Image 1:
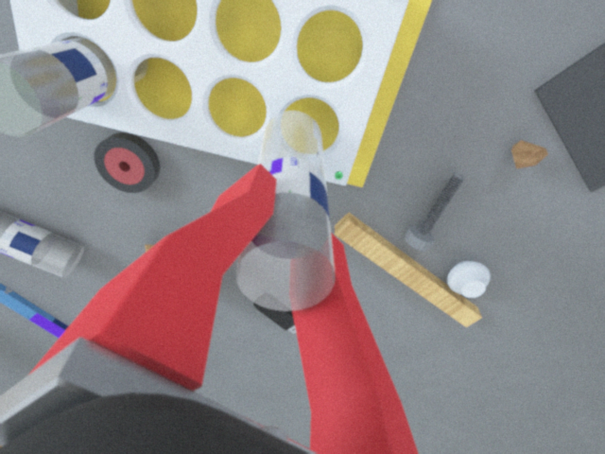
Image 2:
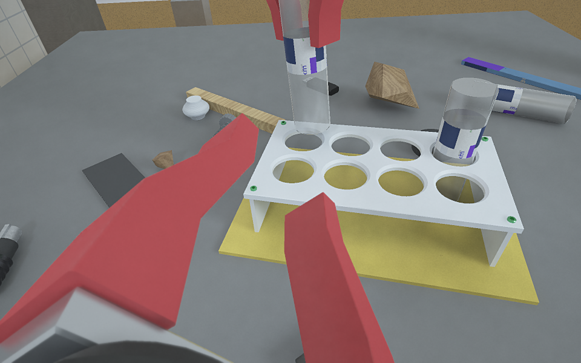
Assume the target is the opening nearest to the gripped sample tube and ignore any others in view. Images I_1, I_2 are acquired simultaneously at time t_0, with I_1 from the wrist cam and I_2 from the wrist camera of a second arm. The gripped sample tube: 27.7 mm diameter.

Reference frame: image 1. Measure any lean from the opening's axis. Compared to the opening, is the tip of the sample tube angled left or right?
Left.
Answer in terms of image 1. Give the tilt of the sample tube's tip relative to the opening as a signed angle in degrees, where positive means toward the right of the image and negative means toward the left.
-5°
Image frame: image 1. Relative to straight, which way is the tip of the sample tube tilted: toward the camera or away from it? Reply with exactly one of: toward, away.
toward
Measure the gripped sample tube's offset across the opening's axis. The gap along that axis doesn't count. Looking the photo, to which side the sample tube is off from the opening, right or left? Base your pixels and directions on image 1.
Left
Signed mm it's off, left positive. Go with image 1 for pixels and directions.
7.0 mm
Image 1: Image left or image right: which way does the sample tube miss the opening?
Image left
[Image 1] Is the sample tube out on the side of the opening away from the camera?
Yes
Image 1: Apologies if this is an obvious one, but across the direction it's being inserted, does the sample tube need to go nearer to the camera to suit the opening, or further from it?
nearer
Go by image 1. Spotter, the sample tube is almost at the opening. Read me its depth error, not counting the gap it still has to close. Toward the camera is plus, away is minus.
-2.6 mm
